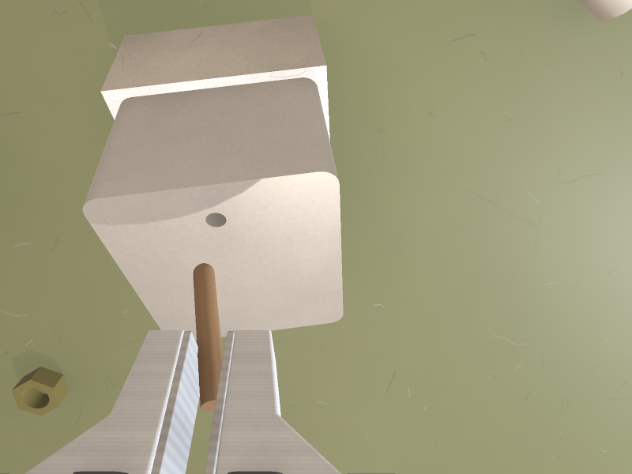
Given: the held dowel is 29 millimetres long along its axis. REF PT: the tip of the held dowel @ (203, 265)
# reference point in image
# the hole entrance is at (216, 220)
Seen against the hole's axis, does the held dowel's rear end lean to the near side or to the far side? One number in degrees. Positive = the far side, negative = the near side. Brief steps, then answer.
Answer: If it were straight, the held dowel would be seen about 52° from end-on
It's seen about 50° from end-on
Its rear end leans 52 - 50 = 2° to the near side, so its tip points to the far side
=> -2
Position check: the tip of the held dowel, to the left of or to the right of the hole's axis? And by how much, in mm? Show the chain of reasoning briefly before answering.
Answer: Tip at (203, 265), hole at (216, 220)
Gap along the axis ≈ 14.0 mm
Pushed straight in, it lands at (207, 216)
Its miss has a component of 8.9 px left
Scale that way ≈ 4.59 px/mm
Offset = 8.9 / 4.59 = 1.9 mm
=> left, 1.9 mm
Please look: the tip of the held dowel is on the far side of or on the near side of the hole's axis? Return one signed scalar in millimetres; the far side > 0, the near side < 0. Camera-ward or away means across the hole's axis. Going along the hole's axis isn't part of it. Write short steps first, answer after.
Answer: Tip at (203, 265), hole at (216, 220)
Gap along the axis ≈ 14.0 mm
Pushed straight in, it lands at (207, 216)
Its miss has a component of 2.9 px to the near side
Scale that way ≈ 3.13 px/mm
Offset = 2.9 / 3.13 = 0.9 mm
=> -0.9
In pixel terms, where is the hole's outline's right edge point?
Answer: (226, 220)
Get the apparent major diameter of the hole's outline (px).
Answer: 21 px
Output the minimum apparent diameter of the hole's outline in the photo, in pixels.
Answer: 14 px
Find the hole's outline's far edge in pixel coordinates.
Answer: (215, 227)
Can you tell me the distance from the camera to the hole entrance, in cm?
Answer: 9.9 cm
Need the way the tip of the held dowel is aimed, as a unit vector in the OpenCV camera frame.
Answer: [-0.23, -0.72, 0.66]
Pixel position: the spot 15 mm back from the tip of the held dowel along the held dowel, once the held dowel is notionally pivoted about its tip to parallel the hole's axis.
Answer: (197, 332)
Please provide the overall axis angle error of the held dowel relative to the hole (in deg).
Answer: 7 degrees
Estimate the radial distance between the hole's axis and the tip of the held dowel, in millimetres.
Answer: 2.2 mm
